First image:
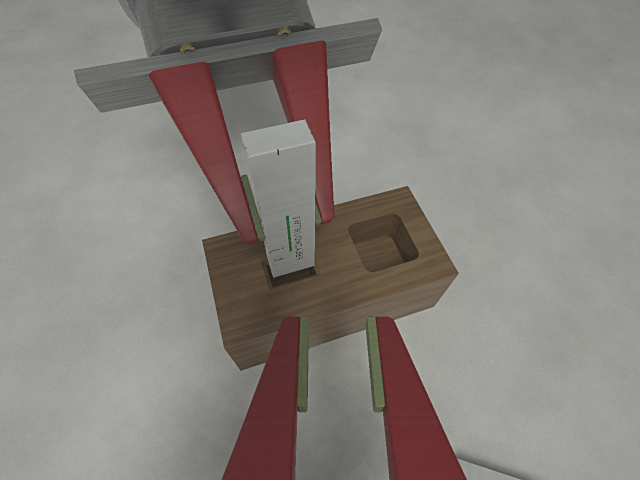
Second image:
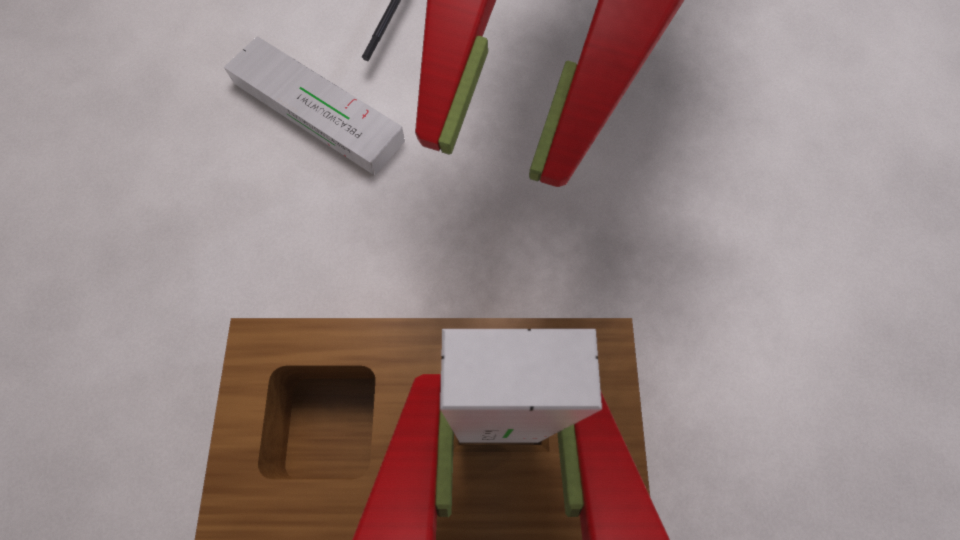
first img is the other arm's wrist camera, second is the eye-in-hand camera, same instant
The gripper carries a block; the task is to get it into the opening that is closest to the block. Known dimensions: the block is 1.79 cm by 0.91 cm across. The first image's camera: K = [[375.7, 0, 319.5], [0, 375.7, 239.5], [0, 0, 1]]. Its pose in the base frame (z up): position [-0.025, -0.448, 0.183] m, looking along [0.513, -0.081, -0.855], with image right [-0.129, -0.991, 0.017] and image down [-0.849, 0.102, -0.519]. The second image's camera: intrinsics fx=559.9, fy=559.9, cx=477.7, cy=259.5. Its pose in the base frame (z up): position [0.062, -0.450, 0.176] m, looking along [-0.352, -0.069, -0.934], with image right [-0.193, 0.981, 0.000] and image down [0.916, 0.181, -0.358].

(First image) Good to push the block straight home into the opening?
Yes. It's lined up and straight, so guide it straight in.

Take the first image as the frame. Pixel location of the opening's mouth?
(290, 267)

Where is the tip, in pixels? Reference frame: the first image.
(291, 262)

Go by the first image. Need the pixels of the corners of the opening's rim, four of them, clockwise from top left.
(265, 263), (308, 251), (316, 272), (272, 285)

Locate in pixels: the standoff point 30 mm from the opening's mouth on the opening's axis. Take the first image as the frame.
(286, 230)

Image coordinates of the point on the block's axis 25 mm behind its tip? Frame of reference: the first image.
(287, 230)

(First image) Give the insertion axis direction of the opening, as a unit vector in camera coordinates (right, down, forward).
[-0.02, 0.52, 0.85]

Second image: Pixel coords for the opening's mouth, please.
(499, 420)

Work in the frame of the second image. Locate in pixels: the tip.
(498, 421)

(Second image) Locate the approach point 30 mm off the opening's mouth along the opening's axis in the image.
(505, 405)

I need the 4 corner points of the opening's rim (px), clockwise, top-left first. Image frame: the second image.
(458, 397), (540, 397), (542, 444), (458, 444)

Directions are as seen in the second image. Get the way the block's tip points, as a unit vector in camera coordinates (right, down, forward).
[0.00, 0.36, 0.93]

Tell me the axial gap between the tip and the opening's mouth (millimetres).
3.6

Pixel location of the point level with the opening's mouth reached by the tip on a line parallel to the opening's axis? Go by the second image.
(498, 422)

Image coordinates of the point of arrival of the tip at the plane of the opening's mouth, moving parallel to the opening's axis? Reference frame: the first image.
(291, 266)
